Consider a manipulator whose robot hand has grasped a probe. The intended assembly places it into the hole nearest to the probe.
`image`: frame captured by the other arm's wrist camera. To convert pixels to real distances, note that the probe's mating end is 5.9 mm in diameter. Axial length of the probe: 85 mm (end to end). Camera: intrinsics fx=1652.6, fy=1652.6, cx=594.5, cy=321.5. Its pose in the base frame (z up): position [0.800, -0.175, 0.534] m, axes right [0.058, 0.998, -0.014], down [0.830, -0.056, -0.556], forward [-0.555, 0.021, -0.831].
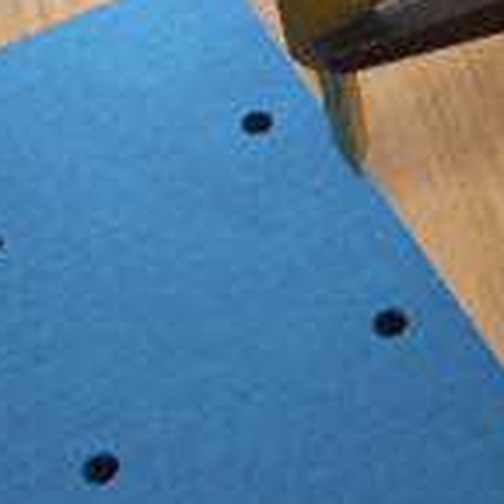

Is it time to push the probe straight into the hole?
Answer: Yes. It's lined up and straight, so guide it straight in.
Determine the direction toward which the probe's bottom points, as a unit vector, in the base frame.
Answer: [0.00, 0.01, -1.00]
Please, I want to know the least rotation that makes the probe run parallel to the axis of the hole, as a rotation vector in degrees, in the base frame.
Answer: [0, 0, 0]
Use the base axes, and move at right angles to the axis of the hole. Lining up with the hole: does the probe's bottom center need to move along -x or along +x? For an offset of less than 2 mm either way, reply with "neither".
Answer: neither
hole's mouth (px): [390, 322]
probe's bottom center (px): [358, 175]
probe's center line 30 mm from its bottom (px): [330, 48]
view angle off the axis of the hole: 35 degrees
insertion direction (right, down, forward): [0.01, 0.56, 0.83]
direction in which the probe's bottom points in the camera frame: [0.02, 0.55, 0.83]
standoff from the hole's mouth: 43 mm
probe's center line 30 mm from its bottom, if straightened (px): [332, 47]
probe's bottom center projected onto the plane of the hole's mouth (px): [390, 323]
